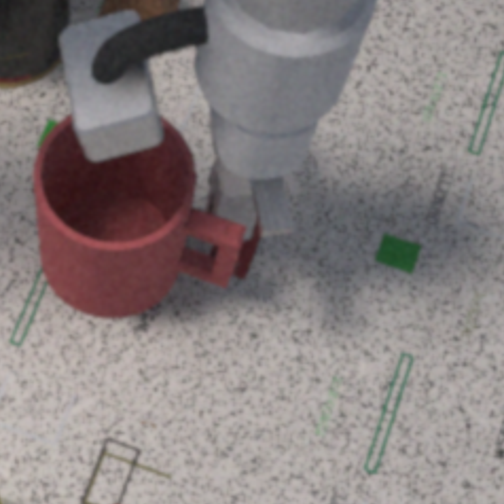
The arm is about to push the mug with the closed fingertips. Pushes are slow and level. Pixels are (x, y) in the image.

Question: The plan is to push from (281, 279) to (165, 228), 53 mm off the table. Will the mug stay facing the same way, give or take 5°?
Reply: Yes.
